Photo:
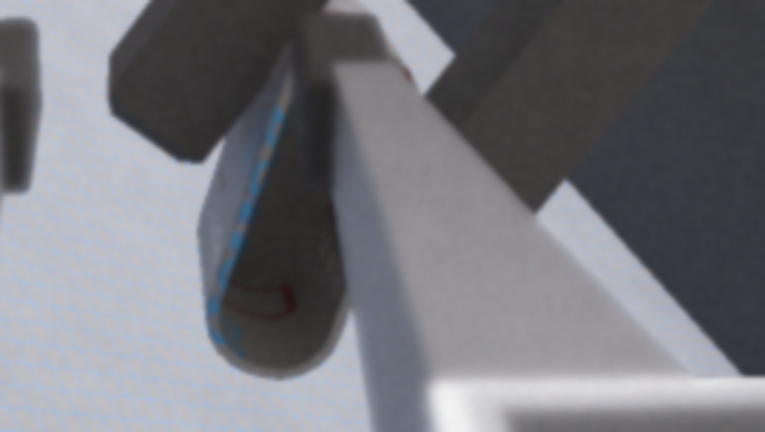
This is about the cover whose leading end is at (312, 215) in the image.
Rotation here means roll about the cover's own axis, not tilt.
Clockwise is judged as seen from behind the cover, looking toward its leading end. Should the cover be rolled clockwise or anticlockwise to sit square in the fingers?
anticlockwise
